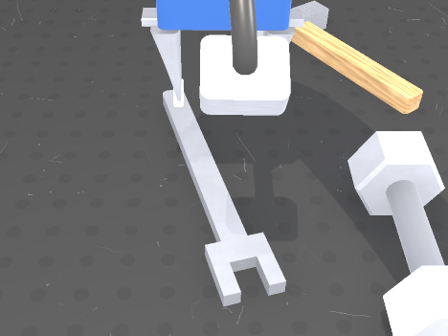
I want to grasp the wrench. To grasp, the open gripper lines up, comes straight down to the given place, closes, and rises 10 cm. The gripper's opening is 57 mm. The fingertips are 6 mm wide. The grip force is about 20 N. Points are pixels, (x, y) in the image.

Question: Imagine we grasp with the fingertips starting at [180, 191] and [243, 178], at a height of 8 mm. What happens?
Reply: It's held firmly, and lifts cleanly.
